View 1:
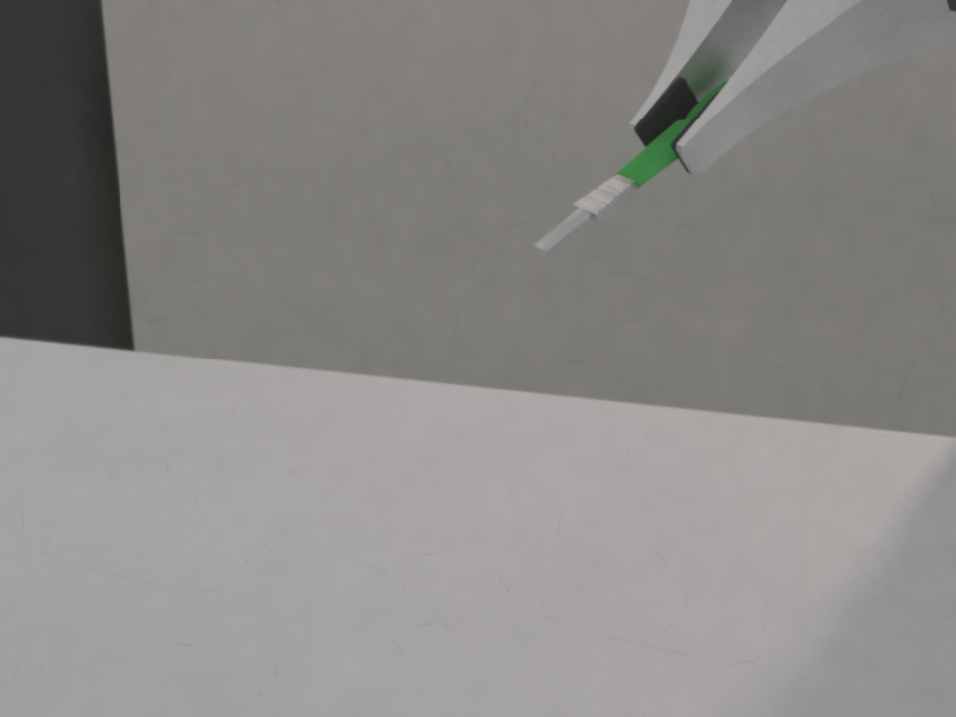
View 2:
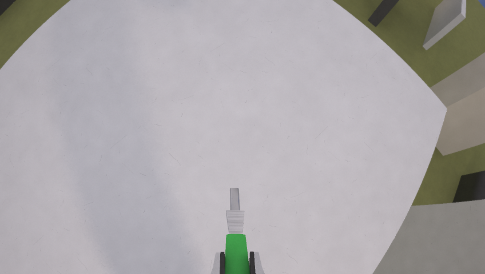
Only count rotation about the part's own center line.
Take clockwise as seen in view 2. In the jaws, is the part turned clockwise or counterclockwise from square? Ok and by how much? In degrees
clockwise, 5.6°
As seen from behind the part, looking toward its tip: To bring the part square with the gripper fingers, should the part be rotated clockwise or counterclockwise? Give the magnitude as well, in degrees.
counterclockwise, 5.6°
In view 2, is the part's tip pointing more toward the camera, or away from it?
away
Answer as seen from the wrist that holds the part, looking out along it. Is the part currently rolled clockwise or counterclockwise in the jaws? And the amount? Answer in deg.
clockwise, 5.6°
